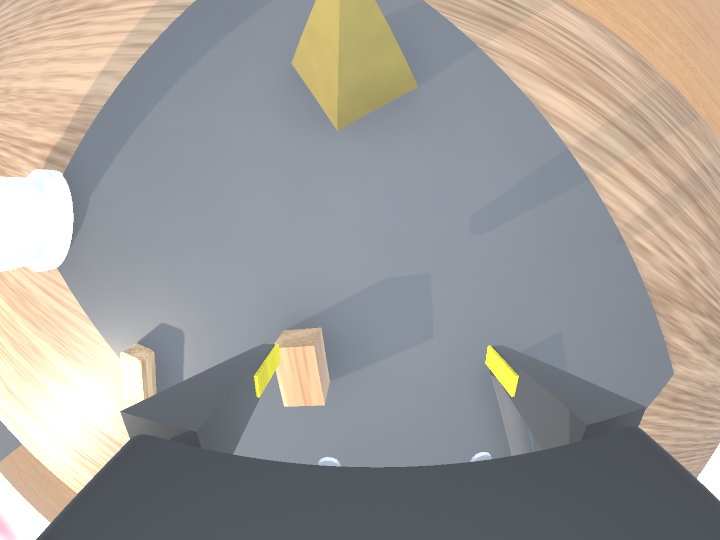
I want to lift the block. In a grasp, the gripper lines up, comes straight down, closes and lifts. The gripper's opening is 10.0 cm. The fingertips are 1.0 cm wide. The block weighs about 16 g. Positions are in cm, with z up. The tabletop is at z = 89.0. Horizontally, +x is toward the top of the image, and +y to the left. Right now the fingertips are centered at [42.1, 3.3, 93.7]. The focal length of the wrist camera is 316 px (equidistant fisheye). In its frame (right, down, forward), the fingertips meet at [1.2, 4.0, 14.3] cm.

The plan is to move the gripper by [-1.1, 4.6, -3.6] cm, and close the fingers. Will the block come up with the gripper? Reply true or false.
true
